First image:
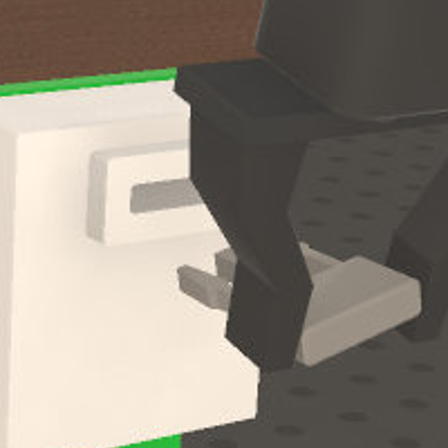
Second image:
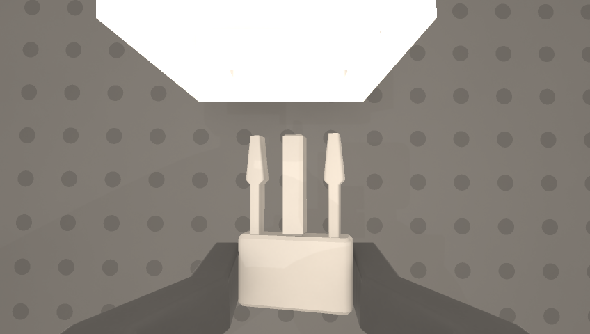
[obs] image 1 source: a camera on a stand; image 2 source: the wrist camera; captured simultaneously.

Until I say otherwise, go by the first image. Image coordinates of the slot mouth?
[183, 192]
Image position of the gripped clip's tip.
[224, 260]
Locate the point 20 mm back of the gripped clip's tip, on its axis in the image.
[279, 284]
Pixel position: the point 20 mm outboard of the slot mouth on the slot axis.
[237, 214]
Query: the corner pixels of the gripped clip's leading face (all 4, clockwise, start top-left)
[176, 268], [267, 229], [270, 252], [180, 292]
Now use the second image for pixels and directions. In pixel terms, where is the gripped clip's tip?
[295, 135]
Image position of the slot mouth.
[288, 74]
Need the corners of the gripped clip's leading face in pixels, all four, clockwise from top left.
[249, 135], [338, 132], [340, 135], [256, 138]
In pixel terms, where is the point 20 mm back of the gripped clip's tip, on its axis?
[295, 204]
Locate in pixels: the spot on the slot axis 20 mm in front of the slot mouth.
[288, 151]
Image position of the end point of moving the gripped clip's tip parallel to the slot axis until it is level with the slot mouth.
[295, 87]
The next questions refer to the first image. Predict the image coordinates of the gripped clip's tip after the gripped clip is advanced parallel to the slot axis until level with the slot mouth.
[186, 243]
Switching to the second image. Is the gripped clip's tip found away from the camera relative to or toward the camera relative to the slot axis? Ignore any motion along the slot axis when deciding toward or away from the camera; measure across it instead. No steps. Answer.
Away
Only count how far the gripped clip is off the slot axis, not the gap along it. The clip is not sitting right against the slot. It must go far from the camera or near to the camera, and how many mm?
Near to the camera, by 12 mm.
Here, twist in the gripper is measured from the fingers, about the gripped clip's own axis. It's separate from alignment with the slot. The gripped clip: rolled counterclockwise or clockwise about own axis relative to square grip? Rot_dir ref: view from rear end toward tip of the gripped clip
Counterclockwise
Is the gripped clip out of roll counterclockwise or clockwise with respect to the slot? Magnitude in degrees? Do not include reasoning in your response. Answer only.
13° counterclockwise
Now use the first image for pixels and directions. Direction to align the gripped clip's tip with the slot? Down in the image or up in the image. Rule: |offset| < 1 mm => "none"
Up
